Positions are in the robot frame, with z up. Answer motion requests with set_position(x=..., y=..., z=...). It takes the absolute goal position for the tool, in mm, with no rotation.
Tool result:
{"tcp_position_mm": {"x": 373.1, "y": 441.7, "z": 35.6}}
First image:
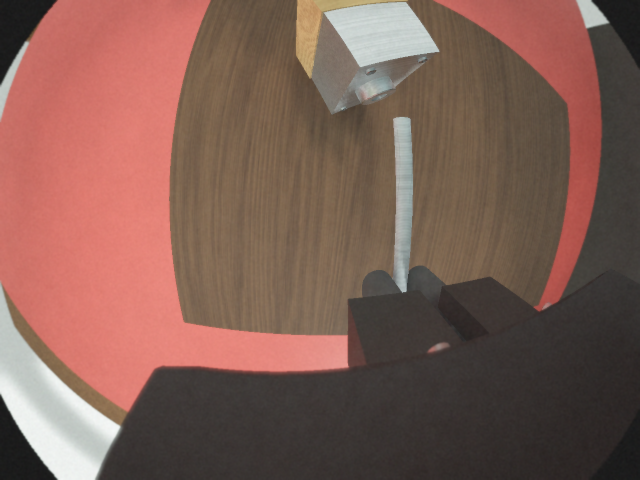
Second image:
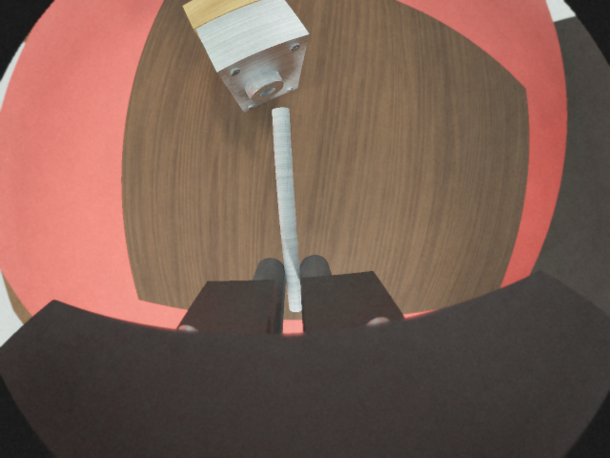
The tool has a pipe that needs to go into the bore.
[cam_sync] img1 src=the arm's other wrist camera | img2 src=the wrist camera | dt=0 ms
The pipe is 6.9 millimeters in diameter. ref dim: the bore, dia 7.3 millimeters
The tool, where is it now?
{"x": 373.1, "y": 441.7, "z": 35.6}
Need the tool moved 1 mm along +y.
set_position(x=373.1, y=442.7, z=35.6)
